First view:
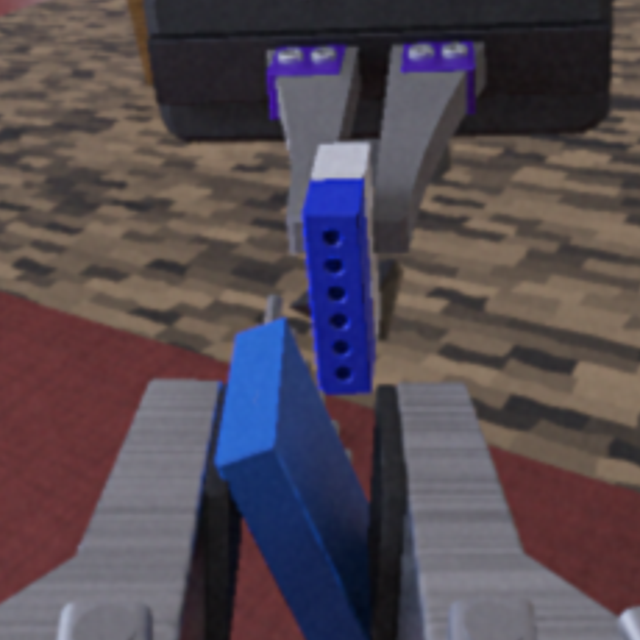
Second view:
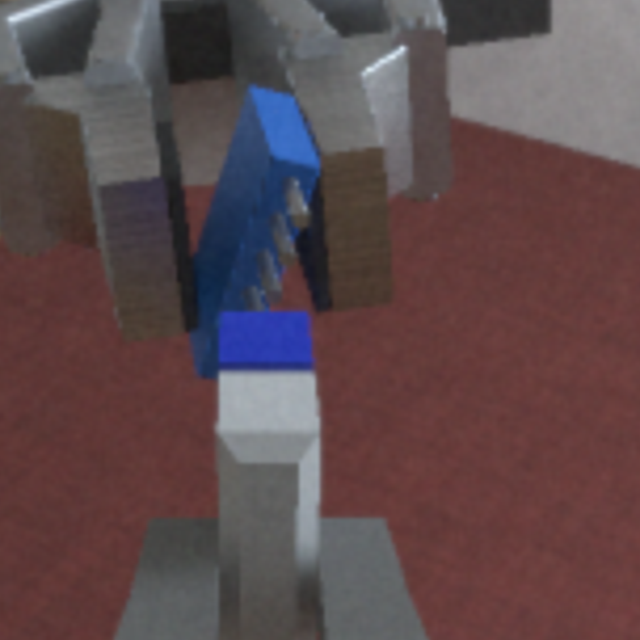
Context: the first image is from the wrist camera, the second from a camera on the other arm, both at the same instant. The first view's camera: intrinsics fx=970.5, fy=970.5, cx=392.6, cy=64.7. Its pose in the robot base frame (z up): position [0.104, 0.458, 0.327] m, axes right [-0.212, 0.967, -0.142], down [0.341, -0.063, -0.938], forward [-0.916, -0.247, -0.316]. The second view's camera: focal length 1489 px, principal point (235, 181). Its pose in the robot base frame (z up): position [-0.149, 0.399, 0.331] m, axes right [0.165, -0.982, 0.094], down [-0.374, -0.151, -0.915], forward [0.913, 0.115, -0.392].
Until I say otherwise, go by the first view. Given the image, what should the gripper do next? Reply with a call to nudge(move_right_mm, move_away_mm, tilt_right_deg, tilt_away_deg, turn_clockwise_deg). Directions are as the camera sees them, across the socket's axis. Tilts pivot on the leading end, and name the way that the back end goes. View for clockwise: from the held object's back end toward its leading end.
nudge(2.0, 4.9, -5, 6, 17)
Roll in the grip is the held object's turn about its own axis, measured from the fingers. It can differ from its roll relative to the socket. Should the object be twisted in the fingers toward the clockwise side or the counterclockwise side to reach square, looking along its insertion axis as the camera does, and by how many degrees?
the clockwise side, 23 degrees
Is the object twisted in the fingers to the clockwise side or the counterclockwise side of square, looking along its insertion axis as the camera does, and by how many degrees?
the counterclockwise side, 23 degrees
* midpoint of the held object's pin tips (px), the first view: (310, 380)
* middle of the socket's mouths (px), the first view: (337, 308)
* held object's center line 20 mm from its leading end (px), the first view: (307, 487)
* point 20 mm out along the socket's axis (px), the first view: (323, 396)
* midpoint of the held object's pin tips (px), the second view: (267, 316)
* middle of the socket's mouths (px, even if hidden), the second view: (262, 460)
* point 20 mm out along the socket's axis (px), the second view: (260, 368)
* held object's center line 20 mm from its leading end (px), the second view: (247, 237)
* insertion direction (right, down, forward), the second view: [0.00, 0.35, -0.94]
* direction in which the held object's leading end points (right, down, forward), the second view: [0.11, 0.42, -0.90]
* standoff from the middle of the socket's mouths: 23.1 mm
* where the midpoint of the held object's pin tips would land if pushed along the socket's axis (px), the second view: (272, 416)
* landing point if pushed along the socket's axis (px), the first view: (329, 280)
